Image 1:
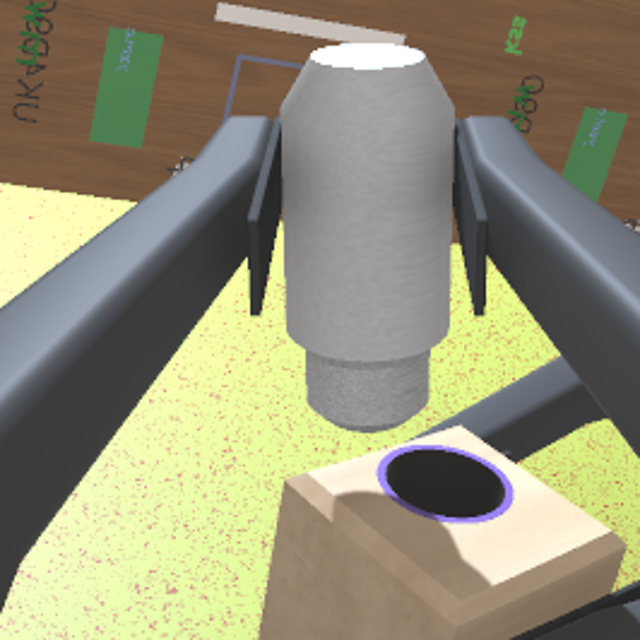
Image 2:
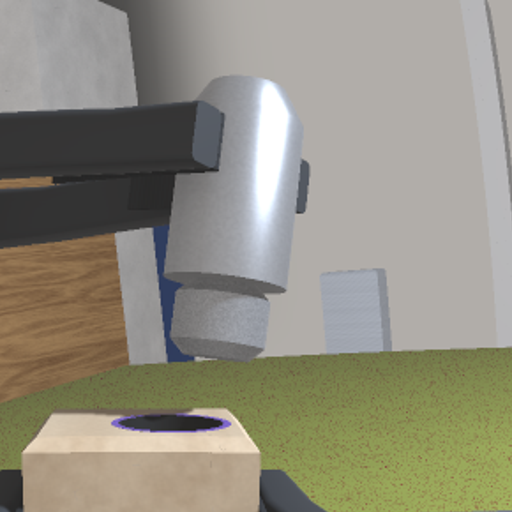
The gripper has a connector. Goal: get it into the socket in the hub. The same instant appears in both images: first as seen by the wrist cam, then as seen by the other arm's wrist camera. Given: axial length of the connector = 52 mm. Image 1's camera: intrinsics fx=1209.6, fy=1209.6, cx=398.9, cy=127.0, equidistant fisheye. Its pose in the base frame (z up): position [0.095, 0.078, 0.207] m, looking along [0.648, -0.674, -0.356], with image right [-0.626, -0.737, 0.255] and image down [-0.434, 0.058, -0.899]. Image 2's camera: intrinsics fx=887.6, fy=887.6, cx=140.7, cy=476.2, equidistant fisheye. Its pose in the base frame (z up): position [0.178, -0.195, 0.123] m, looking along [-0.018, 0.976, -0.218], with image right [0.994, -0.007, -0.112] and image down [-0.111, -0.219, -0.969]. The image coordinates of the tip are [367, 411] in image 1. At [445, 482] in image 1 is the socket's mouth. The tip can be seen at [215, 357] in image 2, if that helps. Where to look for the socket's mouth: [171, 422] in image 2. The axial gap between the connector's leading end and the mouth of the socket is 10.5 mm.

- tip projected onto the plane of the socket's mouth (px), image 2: [215, 414]
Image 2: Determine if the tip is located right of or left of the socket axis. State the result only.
right
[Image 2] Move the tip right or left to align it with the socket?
left
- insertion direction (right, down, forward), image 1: [-0.18, 0.94, 0.28]
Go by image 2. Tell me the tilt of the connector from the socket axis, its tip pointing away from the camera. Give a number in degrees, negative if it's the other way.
-7
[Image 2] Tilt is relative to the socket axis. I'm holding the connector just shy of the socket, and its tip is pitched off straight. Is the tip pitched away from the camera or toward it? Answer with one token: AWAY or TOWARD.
TOWARD
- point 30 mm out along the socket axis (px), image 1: [487, 306]
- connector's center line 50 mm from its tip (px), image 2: [246, 101]
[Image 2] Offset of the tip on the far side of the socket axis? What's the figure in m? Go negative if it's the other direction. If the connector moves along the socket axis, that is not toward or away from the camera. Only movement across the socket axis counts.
0.011
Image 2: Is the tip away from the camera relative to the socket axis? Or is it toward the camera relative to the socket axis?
away
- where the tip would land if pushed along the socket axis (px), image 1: [356, 470]
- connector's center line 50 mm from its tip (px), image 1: [367, 73]
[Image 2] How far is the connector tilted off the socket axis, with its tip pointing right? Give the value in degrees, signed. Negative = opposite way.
-7
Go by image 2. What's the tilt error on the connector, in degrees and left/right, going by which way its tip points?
7° left
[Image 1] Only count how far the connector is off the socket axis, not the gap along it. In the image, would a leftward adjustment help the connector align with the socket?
No
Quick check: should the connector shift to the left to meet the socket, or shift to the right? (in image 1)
It should shift to the right.
